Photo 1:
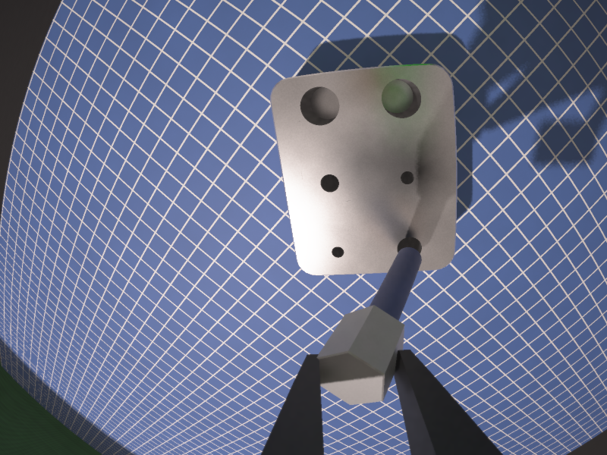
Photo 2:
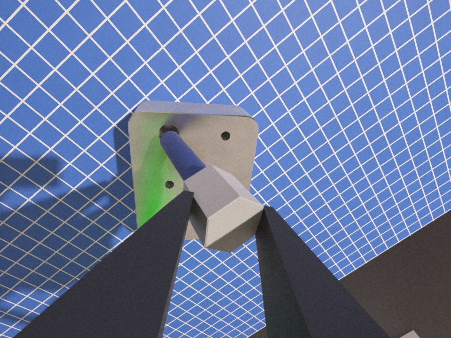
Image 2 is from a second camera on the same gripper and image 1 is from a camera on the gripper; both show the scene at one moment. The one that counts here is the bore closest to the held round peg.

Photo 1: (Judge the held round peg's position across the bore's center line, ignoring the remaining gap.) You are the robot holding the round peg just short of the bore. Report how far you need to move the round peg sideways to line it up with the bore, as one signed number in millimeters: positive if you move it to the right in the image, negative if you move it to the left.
+1.3 mm
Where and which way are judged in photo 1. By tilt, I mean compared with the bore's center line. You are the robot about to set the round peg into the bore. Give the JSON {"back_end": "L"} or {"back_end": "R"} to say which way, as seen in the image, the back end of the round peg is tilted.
{"back_end": "L"}
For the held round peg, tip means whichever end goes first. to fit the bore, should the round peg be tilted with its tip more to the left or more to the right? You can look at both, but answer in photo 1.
left
